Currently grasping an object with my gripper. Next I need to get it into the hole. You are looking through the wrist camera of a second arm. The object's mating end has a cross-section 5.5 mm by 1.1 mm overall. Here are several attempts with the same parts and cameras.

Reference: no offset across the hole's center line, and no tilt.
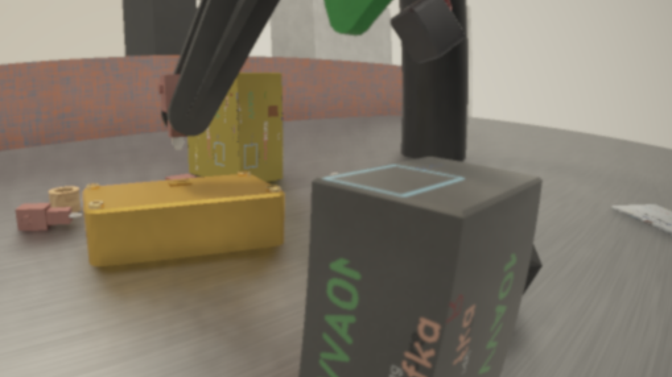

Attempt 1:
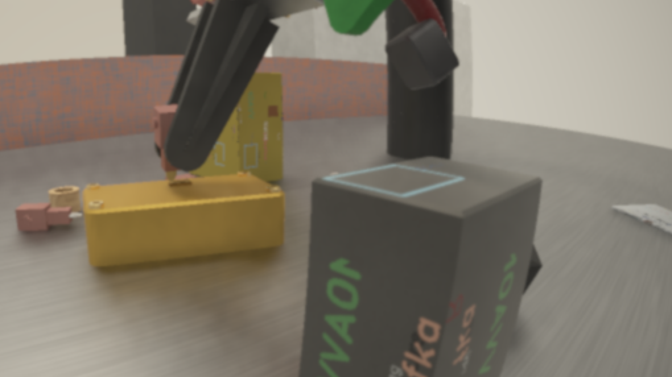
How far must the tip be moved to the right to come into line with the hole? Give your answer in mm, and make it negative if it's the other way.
4.1
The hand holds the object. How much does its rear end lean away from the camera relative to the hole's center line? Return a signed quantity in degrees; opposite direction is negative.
-12

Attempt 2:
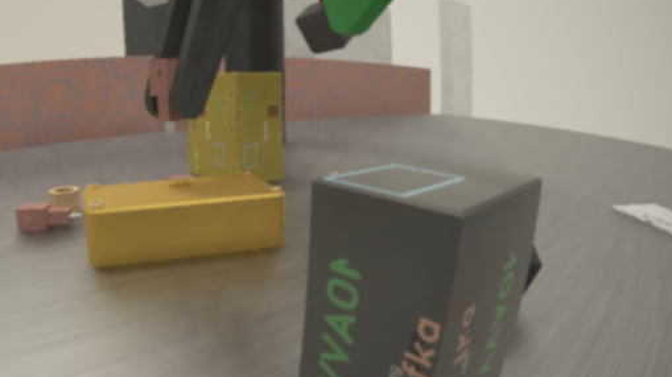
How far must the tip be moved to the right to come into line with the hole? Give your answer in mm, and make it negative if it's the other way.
3.3
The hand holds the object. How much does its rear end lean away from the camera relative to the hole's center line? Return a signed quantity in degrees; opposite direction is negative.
0

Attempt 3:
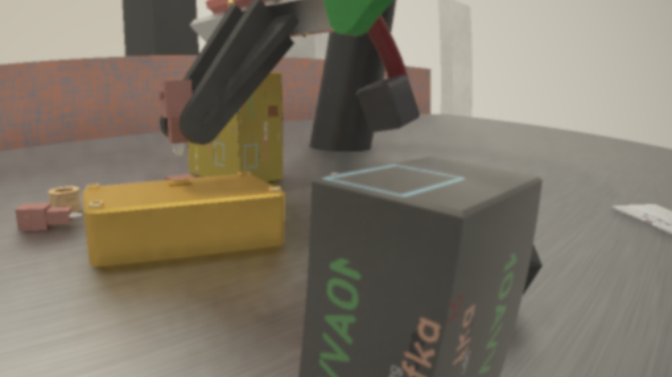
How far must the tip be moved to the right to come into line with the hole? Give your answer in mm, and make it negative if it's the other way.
-0.1
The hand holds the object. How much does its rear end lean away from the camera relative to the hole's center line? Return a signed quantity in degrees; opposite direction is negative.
0

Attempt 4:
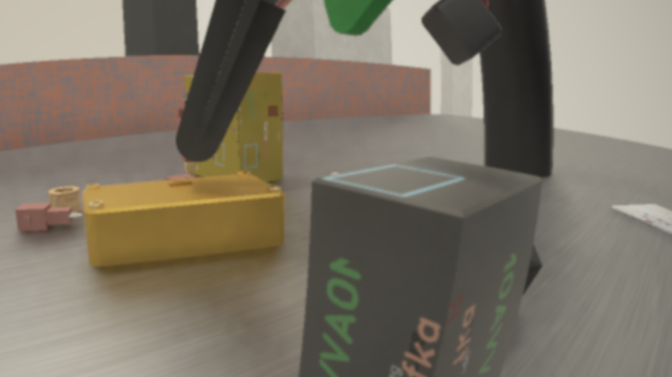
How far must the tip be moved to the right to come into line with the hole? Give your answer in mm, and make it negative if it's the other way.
-5.1
